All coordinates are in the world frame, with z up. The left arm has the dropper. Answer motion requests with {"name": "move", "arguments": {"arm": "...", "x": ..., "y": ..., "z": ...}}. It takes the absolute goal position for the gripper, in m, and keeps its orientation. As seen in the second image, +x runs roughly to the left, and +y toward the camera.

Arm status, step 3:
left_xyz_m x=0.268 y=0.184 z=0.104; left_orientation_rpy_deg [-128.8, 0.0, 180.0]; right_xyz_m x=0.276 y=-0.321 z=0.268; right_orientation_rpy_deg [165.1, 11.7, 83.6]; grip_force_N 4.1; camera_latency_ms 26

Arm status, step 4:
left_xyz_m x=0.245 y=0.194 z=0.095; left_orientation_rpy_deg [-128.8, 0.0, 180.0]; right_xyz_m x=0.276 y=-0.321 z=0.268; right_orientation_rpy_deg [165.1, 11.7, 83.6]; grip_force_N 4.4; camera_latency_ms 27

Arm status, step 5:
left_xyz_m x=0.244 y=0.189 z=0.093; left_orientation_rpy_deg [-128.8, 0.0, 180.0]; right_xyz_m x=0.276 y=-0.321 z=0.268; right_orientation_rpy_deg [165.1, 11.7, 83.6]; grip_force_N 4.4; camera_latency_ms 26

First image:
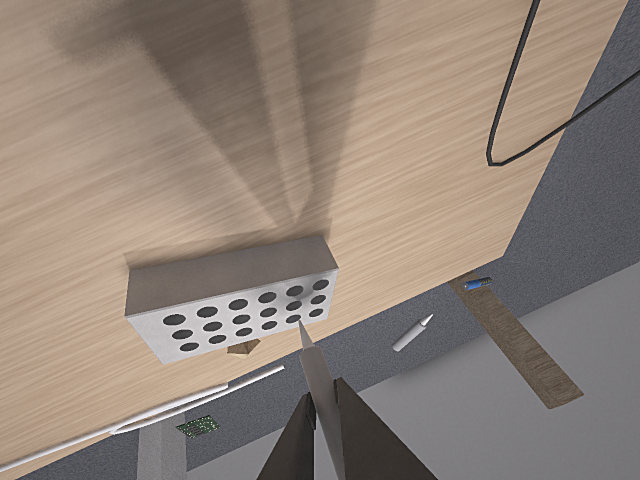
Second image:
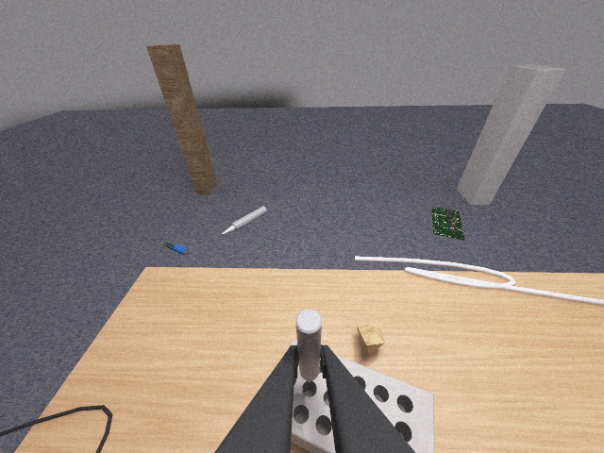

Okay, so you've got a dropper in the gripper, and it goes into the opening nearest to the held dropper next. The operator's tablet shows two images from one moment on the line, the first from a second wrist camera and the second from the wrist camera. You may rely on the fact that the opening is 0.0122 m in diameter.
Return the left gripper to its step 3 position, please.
{"name": "move", "arguments": {"arm": "left", "x": 0.268, "y": 0.184, "z": 0.104}}
